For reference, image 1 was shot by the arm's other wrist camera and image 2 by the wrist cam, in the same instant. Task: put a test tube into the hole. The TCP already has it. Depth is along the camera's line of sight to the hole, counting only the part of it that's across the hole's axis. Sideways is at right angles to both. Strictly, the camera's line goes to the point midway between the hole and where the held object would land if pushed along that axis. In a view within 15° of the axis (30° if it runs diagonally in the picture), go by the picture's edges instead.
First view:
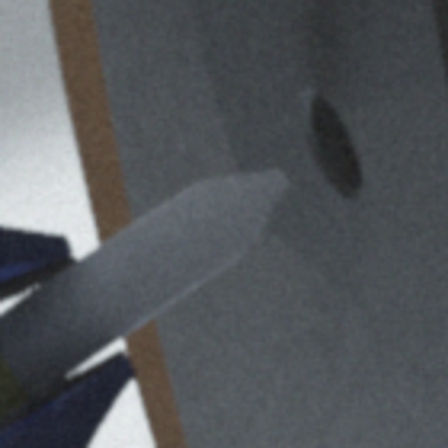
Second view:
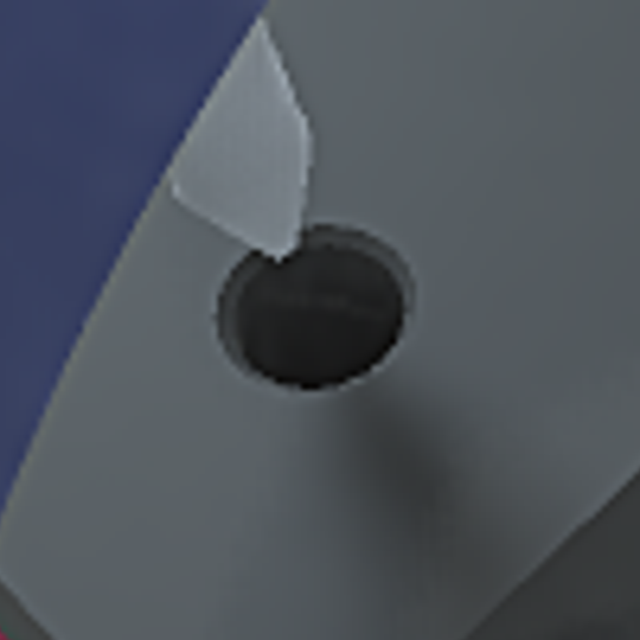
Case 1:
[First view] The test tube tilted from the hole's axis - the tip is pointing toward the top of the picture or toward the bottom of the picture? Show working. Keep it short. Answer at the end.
Tip at (283, 178)
30 mm back along its center line: (115, 288)
If it were straight, that would be at (104, 269)
The difference has a component of 21.8 px toward the bottom of the picture
At about 7.16 px/mm, that's 21.8 / 7.16 = 3.0 mm
Its rear end leans asin(3.0 / 30) = 6° that way, so its tip points toward the top of the picture
Answer: Up
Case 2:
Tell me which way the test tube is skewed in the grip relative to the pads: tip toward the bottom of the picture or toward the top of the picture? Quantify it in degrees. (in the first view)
6° up
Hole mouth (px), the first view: (329, 145)
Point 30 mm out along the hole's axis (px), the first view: (154, 232)
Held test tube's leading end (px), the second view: (280, 243)
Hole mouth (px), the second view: (315, 306)
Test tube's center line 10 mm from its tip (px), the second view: (244, 168)
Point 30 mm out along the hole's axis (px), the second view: (244, 79)
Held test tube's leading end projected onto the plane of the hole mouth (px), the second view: (301, 305)
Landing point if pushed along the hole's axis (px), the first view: (333, 153)
